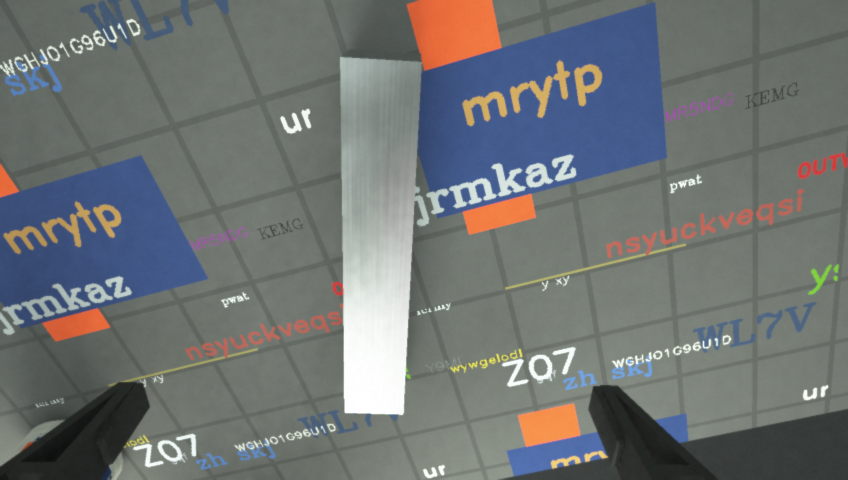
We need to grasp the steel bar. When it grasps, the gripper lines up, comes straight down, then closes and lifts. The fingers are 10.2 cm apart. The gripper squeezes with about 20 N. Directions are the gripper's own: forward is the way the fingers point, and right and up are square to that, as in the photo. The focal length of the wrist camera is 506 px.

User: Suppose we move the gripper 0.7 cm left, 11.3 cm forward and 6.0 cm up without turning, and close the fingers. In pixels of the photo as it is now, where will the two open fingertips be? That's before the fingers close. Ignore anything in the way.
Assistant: (238, 60) and (507, 65)

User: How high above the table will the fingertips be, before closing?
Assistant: 1.2 cm

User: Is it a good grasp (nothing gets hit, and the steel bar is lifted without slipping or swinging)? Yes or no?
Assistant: No
